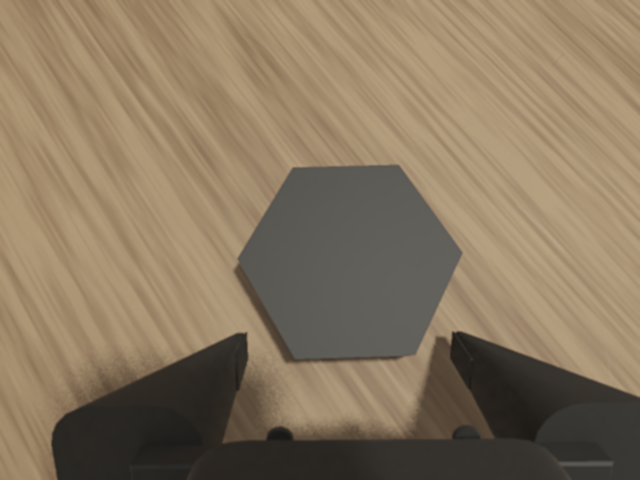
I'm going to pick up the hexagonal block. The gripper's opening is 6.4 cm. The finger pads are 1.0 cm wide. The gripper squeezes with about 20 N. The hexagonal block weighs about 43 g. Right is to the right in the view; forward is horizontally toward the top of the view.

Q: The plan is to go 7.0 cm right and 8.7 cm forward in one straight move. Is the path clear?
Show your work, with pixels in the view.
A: Path of the gripper's tip: (349, 345) to (534, 103)
Height above the table: 0.8 cm to 0.8 cm
After 1.0 cm, a finger hits the hexagonal block at (267, 306).
Answer: No.
